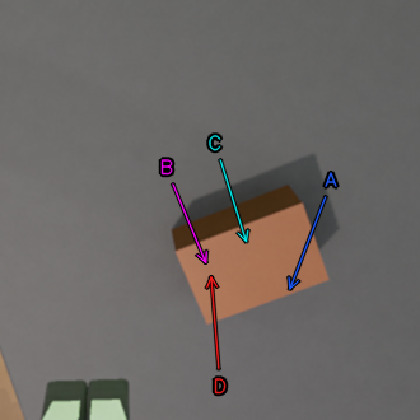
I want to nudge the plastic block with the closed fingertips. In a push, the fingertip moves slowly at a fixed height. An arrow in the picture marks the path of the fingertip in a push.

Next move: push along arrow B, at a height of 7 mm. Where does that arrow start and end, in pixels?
From (172, 184) to (205, 262)

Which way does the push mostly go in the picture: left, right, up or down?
down

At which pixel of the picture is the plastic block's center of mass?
(247, 253)

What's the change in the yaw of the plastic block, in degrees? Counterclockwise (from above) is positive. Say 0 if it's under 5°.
40
